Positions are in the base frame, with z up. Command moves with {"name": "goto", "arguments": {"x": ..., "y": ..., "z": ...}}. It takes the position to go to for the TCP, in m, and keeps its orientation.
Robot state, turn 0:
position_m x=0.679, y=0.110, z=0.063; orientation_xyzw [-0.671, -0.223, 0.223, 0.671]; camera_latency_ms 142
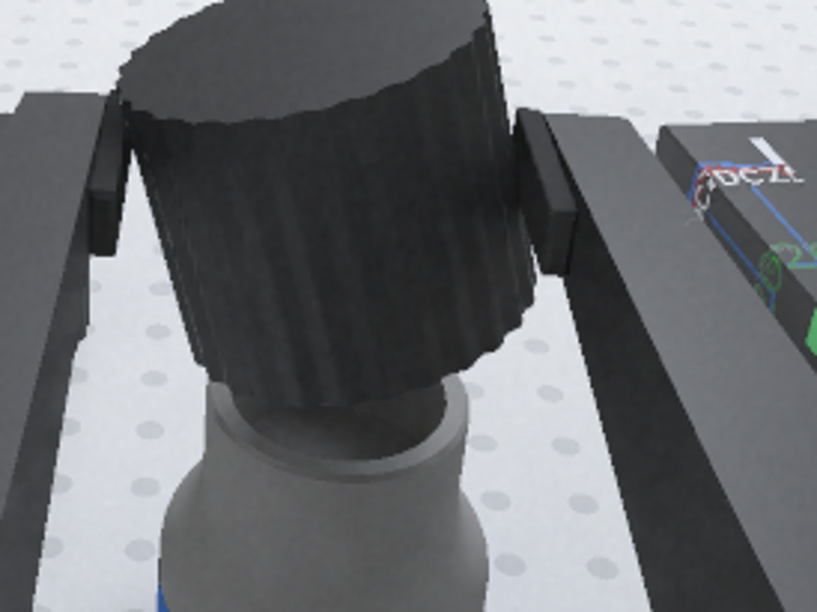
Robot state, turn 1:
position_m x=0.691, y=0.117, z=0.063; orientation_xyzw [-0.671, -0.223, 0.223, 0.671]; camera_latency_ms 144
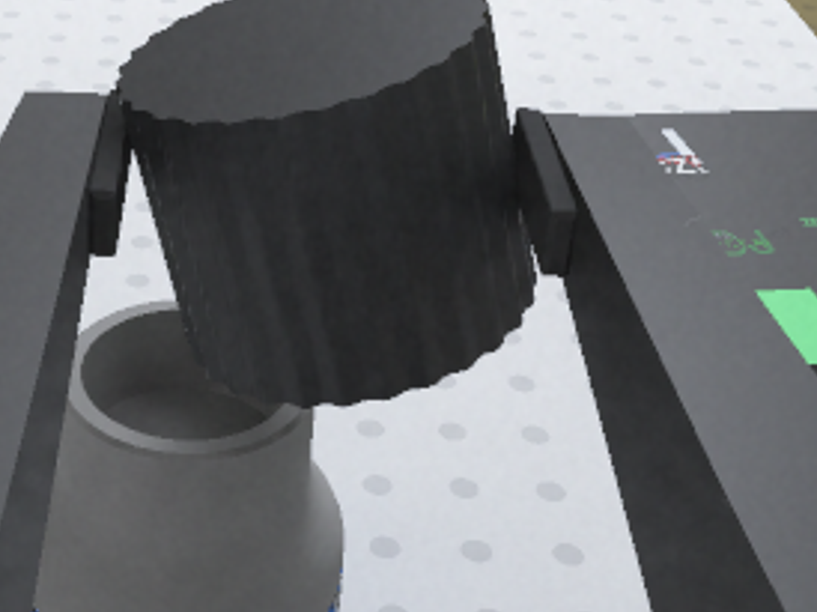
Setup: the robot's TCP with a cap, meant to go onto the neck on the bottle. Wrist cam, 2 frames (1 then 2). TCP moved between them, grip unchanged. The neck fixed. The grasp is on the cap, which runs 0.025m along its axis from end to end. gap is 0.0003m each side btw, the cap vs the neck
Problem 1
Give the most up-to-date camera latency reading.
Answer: 144 ms
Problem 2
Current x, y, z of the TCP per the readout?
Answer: x=0.691, y=0.117, z=0.063
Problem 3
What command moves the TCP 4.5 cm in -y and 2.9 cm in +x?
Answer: {"name": "goto", "arguments": {"x": 0.720, "y": 0.072, "z": 0.063}}
